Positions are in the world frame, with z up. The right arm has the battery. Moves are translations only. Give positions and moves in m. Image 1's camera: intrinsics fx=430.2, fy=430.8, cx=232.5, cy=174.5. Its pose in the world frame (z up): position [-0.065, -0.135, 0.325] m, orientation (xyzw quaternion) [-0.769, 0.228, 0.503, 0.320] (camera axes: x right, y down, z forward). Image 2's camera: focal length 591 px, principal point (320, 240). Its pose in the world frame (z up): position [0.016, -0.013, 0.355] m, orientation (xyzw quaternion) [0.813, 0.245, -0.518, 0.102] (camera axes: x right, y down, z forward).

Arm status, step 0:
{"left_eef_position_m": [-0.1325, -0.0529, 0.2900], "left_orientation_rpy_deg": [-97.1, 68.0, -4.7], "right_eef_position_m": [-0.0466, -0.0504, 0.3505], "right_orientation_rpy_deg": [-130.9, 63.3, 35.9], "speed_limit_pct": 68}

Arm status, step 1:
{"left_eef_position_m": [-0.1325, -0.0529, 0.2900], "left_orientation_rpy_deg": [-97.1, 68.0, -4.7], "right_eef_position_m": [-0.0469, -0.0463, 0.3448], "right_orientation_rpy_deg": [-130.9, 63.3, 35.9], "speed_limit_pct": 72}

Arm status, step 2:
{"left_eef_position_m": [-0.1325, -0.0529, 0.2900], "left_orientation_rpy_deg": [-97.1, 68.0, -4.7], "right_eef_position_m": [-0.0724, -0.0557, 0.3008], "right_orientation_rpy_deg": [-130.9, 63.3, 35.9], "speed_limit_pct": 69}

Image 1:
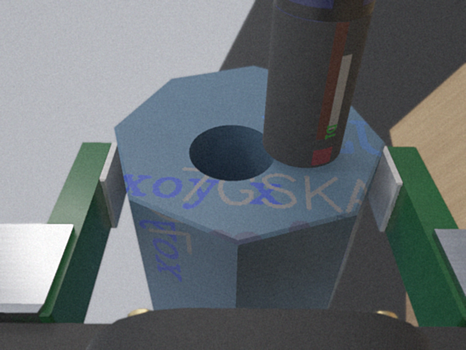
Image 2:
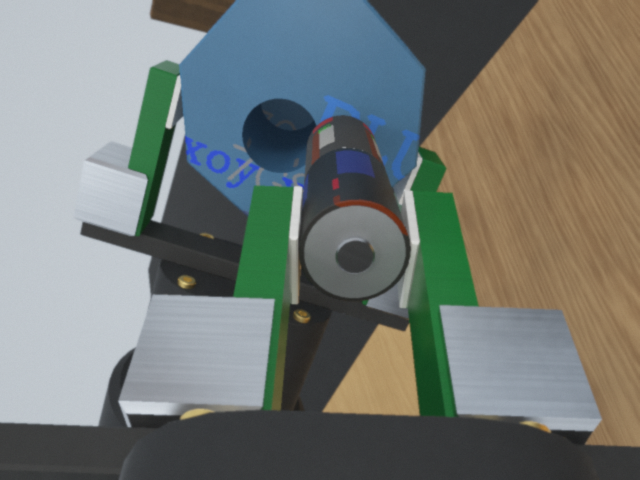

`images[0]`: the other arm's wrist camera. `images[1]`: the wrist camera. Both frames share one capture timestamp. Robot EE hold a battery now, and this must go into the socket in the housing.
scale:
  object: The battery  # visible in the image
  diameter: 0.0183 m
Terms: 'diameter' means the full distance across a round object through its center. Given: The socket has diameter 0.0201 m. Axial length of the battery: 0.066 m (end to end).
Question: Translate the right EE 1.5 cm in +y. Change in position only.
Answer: [0.0000, 0.0150, 0.0000]

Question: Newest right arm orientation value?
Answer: [-130.9, 63.3, 35.9]

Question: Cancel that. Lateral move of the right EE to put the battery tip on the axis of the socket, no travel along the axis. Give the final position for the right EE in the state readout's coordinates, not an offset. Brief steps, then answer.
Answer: Now at [-0.0724, -0.0557, 0.3008]
Move by [-0.0062, -0.0017, 0.0151]
x: -0.0724 - 0.0062 = -0.0786
y: -0.0557 - 0.0017 = -0.0574
z: 0.3008 + 0.0151 = 0.3159
Answer: [-0.0786, -0.0574, 0.3159]
